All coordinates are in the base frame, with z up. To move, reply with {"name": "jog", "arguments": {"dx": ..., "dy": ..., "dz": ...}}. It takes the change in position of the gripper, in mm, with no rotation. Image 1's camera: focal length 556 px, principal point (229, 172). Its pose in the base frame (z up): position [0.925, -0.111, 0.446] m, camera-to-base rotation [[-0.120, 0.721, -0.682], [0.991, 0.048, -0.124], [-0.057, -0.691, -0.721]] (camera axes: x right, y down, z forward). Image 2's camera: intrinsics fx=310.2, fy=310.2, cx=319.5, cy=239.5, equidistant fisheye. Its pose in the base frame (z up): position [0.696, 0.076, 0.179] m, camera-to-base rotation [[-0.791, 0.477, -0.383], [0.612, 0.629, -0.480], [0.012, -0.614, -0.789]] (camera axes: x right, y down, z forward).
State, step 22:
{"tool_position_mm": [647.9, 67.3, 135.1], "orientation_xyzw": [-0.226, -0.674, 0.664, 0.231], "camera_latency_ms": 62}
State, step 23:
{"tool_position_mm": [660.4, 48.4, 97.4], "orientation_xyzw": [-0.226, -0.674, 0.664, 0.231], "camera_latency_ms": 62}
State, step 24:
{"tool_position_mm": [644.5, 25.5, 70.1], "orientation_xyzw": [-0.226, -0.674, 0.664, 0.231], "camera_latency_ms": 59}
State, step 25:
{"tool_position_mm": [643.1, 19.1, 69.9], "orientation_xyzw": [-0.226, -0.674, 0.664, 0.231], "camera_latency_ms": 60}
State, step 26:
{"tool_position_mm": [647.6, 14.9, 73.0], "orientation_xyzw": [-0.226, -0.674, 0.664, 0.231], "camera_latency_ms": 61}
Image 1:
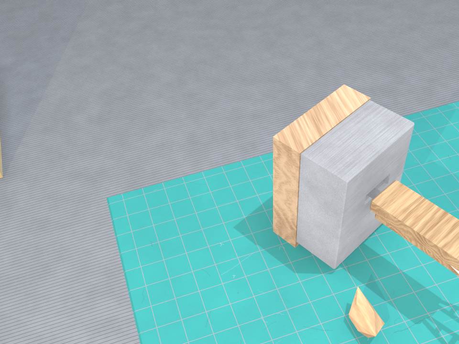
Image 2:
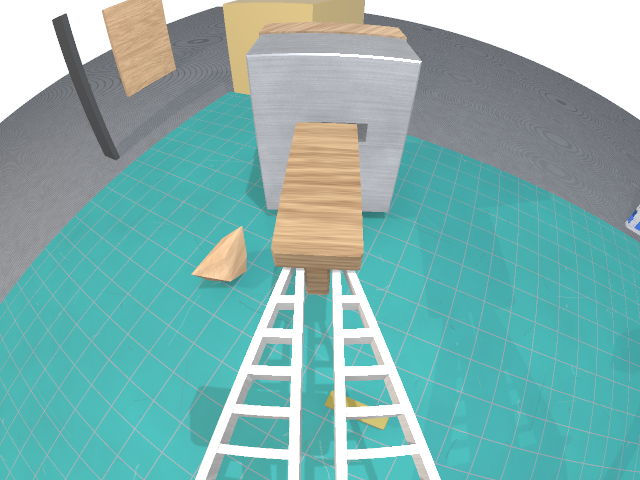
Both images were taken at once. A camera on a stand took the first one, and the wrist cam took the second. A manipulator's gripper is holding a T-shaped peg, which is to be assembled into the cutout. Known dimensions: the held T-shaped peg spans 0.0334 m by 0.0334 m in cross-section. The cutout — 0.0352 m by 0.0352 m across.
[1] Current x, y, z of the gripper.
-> [647.6, 14.9, 73.0]
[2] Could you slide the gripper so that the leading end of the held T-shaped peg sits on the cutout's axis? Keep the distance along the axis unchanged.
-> {"name": "jog", "arguments": {"dx": -5.1, "dy": 4.1, "dz": -6.3}}
